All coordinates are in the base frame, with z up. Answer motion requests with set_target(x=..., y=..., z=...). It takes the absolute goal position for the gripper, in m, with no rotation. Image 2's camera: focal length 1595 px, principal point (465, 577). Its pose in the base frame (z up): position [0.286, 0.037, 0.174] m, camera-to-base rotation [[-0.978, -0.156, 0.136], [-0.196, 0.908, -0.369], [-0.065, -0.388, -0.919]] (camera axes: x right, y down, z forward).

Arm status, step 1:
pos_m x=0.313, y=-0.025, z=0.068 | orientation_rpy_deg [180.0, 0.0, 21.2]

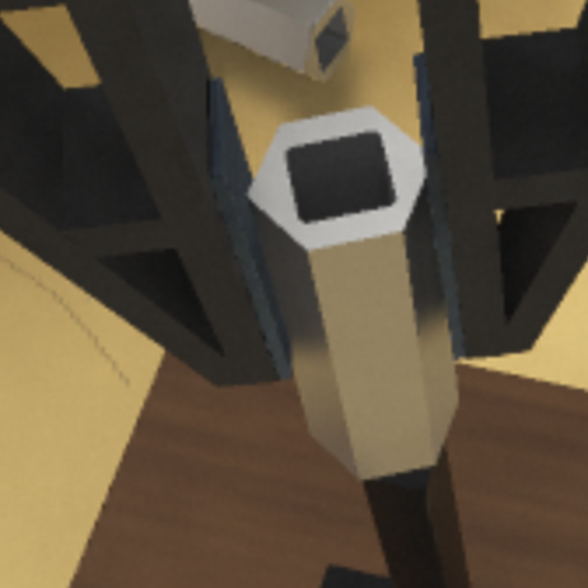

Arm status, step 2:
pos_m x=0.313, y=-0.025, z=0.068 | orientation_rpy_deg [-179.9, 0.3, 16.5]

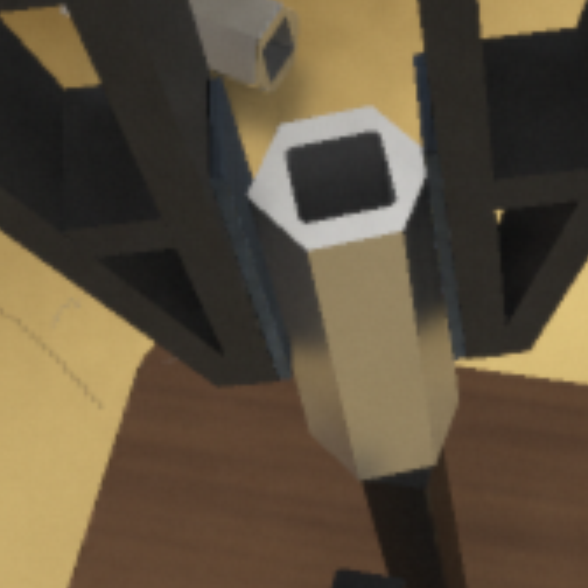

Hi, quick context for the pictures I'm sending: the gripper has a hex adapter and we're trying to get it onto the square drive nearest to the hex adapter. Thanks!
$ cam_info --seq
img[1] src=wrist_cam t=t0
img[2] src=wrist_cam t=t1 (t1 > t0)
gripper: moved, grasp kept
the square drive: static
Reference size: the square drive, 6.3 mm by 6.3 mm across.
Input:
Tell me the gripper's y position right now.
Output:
-0.025 m
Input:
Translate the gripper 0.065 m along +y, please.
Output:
set_target(x=0.313, y=0.040, z=0.068)
